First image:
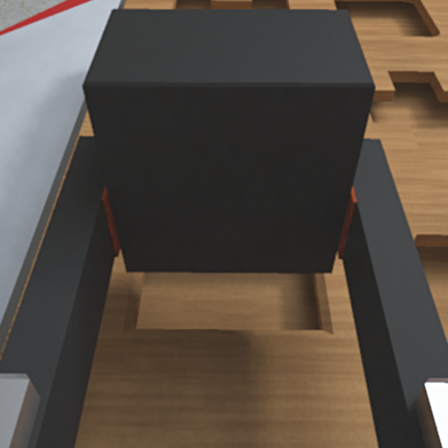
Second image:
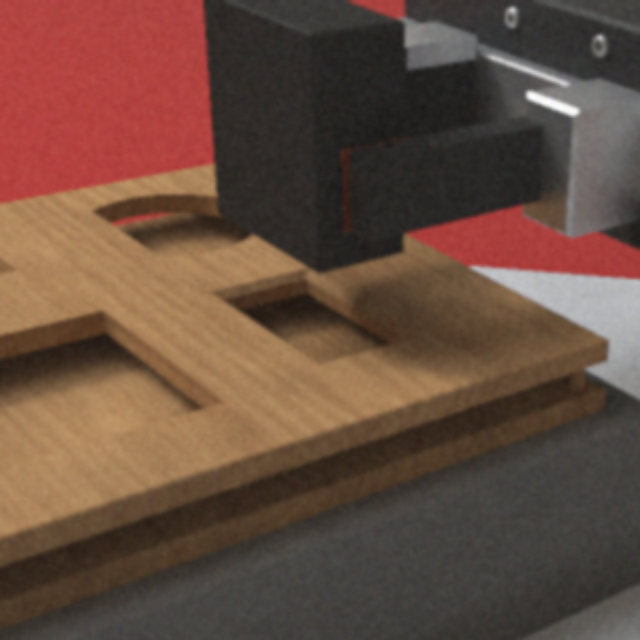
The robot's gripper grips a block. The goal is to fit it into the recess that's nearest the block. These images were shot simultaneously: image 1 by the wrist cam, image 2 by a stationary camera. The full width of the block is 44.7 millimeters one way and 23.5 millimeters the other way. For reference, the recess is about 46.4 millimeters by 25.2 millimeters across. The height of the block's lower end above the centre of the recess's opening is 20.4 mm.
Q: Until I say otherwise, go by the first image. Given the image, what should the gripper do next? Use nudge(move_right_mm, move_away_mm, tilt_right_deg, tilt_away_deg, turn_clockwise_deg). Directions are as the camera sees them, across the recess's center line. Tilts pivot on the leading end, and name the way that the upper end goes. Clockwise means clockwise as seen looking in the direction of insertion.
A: nudge(-0.1, -0.5, 0, 0, 0)

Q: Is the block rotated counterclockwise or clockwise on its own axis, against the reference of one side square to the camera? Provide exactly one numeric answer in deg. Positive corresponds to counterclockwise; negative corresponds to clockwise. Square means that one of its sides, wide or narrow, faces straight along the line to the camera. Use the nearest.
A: -0.5

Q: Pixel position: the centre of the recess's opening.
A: (228, 277)

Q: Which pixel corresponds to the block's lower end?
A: (229, 228)

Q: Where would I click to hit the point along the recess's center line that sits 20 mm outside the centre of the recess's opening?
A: (229, 231)

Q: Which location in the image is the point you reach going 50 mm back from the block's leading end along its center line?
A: (229, 54)

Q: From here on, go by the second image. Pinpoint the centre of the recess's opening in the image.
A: (313, 312)

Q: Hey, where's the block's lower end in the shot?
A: (308, 234)

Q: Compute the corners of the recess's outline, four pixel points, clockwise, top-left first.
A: (220, 292), (306, 271), (410, 333), (321, 359)

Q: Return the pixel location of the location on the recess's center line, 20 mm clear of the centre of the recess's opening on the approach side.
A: (310, 235)

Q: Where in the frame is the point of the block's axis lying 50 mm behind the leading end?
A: (301, 16)

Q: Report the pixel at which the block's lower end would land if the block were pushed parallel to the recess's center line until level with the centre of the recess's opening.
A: (311, 313)

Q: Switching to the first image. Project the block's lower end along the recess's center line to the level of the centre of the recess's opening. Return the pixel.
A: (228, 276)
